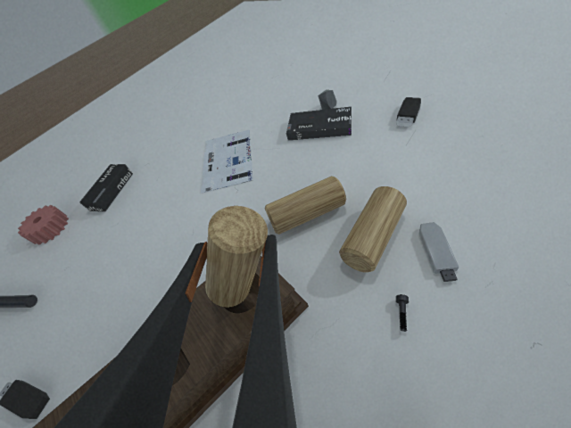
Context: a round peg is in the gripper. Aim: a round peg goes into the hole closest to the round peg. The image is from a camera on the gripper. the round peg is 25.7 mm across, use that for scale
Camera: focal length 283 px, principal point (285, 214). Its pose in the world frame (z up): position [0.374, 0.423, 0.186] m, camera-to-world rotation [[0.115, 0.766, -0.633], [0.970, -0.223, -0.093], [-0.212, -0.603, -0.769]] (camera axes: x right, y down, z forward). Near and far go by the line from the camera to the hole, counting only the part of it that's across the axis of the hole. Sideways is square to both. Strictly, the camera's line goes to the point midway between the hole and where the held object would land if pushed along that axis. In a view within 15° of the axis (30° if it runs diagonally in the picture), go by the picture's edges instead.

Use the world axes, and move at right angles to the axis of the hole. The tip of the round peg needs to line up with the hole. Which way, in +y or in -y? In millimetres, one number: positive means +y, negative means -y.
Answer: 5.7
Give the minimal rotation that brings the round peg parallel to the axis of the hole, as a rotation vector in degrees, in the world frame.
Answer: [26, -1, 0]
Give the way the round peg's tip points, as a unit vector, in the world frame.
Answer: [-0.02, -0.43, -0.90]
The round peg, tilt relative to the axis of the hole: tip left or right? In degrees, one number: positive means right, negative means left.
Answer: -20
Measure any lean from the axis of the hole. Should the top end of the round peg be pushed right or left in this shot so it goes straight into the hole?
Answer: Left.
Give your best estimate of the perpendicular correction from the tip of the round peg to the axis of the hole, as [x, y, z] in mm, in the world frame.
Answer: [0.2, 5.7, 0.0]
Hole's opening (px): (241, 290)
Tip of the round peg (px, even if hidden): (227, 287)
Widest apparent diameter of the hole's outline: 47 px
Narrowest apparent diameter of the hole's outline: 39 px
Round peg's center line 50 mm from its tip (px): (236, 240)
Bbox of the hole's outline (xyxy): [220, 270, 263, 313]
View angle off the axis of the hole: 31°
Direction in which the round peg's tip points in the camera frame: [-0.23, 0.62, 0.75]
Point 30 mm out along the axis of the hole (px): (222, 268)
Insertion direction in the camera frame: [0.21, 0.60, 0.77]
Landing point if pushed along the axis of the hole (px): (232, 292)
